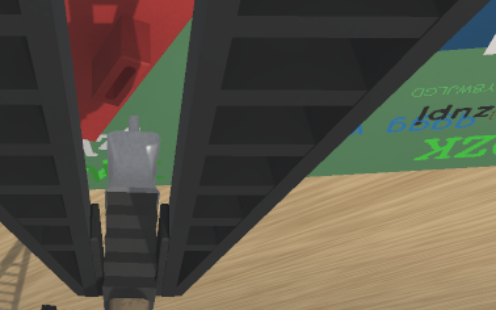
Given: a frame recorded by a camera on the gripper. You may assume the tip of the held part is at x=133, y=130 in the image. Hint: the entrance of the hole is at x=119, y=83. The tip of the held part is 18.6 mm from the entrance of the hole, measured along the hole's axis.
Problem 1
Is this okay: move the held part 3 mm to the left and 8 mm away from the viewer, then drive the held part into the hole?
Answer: Not yet. Twist the held part 23.9° clockwise, as seen from its rear end. Then make that move, and guide it straight in.
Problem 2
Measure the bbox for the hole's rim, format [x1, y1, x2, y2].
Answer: [103, 65, 137, 100]
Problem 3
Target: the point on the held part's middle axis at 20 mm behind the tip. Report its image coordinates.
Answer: x=131, y=210
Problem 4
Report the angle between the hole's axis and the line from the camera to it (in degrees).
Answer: 53.8
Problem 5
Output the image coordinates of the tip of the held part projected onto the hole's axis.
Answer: x=119, y=148
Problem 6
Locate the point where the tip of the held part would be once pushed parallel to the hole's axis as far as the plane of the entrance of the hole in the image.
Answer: x=133, y=63
